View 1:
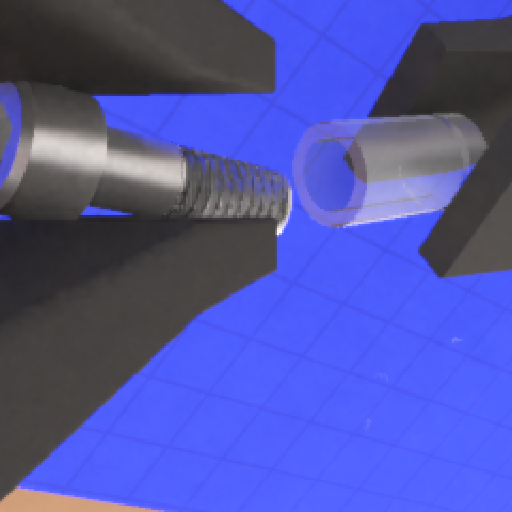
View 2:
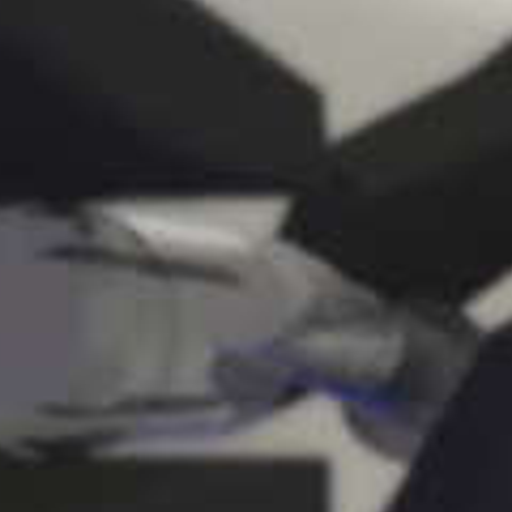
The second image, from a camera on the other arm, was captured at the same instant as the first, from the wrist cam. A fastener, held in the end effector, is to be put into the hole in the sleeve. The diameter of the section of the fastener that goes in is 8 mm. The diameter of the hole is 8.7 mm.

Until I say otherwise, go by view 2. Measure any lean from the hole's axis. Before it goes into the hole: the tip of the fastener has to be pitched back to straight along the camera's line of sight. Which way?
Toward the lens
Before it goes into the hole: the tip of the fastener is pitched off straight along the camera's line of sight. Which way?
Away from the lens
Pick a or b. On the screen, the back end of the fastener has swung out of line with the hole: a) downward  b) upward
a
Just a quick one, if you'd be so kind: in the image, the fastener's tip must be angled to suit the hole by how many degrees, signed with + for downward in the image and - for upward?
+13°
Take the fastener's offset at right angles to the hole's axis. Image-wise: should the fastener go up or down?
Down
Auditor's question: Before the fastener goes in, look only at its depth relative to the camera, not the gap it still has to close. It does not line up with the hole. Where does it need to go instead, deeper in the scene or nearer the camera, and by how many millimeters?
Nearer the camera, 0.9 mm
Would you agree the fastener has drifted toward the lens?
No
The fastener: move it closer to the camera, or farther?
Closer
